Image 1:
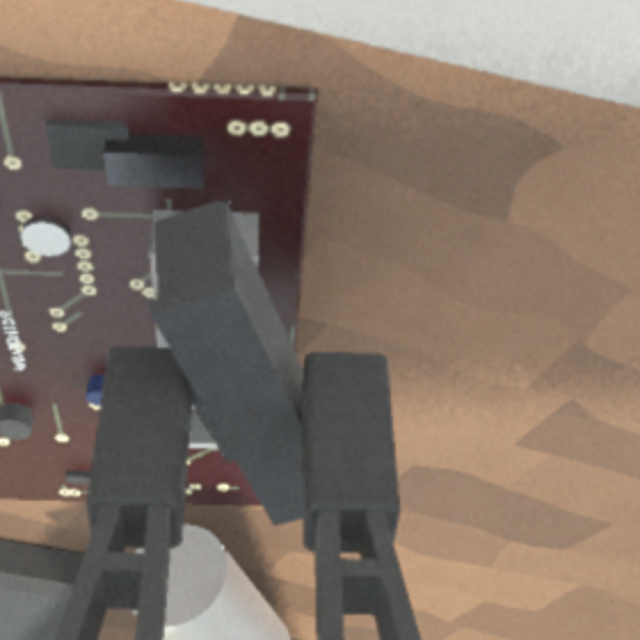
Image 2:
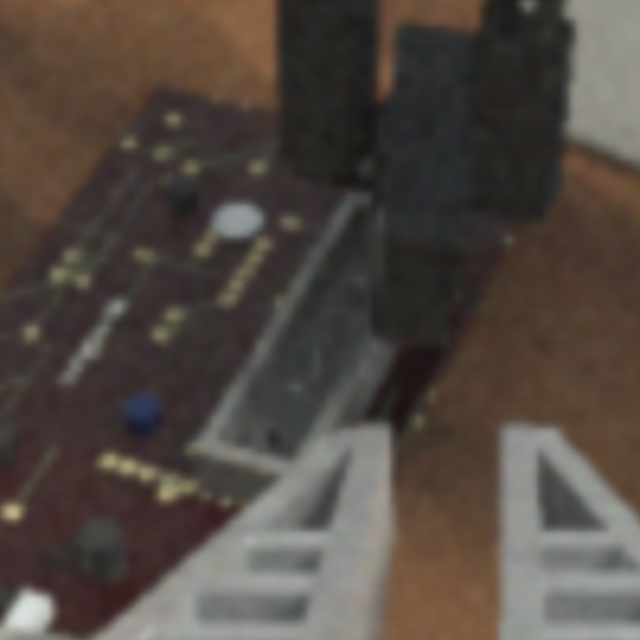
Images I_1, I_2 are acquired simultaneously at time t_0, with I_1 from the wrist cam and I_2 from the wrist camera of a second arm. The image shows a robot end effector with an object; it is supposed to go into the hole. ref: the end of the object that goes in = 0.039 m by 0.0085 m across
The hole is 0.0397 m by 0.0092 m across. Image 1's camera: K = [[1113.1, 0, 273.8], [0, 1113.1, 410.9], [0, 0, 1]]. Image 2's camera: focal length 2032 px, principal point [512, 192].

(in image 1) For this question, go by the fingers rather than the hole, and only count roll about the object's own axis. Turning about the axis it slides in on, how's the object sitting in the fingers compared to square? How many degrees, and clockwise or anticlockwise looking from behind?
20 degrees anticlockwise
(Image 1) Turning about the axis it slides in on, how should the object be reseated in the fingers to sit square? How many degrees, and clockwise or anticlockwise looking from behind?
20 degrees clockwise
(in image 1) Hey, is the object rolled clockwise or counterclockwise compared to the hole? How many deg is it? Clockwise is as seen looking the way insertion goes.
Counterclockwise, 20°
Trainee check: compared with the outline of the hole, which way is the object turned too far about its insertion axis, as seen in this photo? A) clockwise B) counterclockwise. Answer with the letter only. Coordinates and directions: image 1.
B
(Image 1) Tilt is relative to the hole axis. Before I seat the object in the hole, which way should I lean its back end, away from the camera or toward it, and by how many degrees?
Away from the camera, by 7 degrees.
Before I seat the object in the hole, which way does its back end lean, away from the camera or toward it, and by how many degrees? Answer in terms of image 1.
Toward the camera, by 7 degrees.
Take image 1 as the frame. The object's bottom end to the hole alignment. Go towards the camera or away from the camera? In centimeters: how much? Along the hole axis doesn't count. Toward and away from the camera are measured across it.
Away, 1.37 cm
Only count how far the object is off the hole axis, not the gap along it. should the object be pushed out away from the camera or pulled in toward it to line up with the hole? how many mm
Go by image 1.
pushed out away from the camera, 13.7 mm
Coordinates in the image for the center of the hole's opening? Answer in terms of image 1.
[206, 364]
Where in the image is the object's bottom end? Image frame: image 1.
[246, 326]
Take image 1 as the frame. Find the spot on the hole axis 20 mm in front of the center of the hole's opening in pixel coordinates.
[199, 496]
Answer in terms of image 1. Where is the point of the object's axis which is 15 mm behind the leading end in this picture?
[256, 420]
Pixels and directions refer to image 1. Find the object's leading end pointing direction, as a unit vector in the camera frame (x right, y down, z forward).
[-0.10, -0.76, 0.65]
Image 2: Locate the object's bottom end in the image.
[413, 232]
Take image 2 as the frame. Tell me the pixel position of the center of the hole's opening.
[327, 324]
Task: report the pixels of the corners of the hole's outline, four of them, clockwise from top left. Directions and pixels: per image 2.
[357, 202], [428, 220], [293, 463], [213, 440]
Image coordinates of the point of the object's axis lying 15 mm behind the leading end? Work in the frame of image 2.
[429, 128]
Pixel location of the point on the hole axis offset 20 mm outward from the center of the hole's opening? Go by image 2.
[317, 193]
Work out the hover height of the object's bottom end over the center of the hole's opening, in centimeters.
0.39 cm
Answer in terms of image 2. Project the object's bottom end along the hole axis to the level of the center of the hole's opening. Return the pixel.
[413, 256]
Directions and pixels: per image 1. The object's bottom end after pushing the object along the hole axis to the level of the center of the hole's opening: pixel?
[246, 301]
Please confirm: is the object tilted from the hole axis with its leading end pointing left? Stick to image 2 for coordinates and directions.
Yes
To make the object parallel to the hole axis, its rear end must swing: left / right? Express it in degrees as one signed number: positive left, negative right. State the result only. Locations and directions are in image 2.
+8
